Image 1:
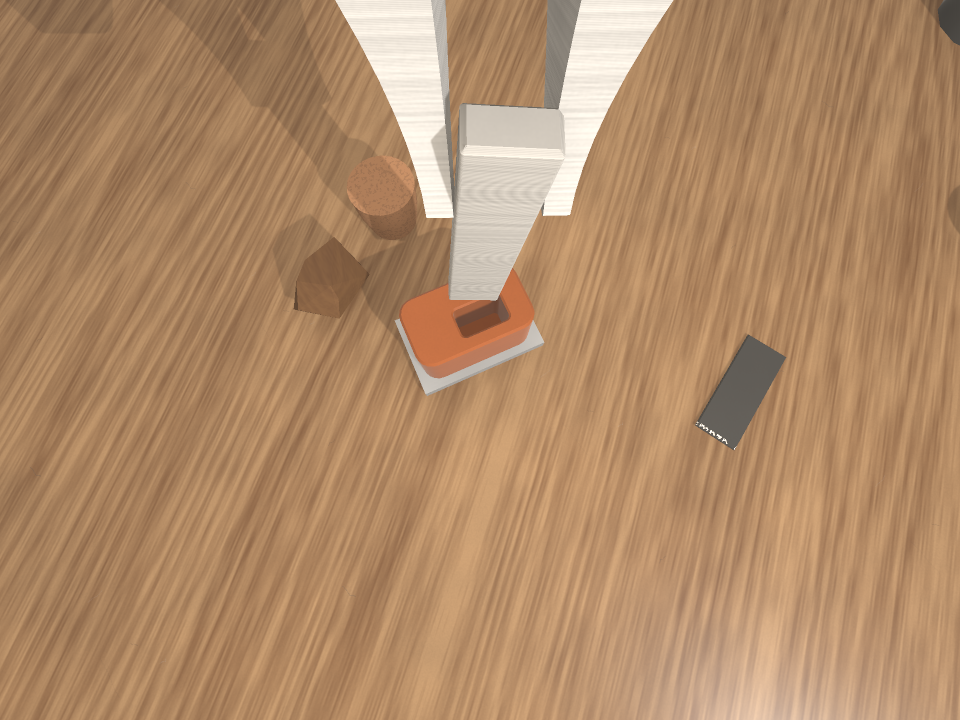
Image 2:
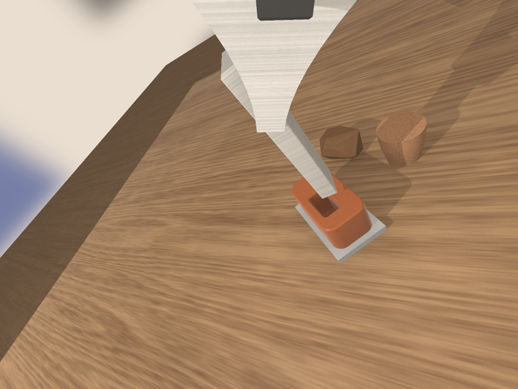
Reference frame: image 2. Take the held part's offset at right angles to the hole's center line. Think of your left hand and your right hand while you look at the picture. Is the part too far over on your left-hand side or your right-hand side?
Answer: It's too far over on the right-hand side.

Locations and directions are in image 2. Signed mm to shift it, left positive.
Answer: 7.1 mm

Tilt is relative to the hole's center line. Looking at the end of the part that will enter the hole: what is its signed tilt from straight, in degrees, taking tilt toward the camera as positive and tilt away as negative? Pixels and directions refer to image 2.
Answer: -5°

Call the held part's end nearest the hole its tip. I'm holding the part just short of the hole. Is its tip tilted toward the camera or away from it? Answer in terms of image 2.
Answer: Away from the camera.

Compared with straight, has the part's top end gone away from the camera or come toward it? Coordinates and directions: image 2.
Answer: Toward

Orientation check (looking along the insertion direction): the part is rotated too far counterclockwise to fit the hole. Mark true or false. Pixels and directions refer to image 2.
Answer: False

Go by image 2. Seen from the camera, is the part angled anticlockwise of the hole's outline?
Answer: No

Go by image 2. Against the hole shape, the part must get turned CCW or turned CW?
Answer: CCW

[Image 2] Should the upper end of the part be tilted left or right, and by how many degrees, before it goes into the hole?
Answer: Right, 6 degrees

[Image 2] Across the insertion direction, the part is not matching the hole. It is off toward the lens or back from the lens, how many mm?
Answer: Back from the lens, 1.8 mm.

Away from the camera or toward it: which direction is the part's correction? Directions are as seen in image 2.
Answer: Toward the camera.

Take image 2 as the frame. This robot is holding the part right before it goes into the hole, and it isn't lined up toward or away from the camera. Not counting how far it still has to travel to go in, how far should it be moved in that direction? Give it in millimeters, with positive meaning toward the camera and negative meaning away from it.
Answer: +1.8 mm
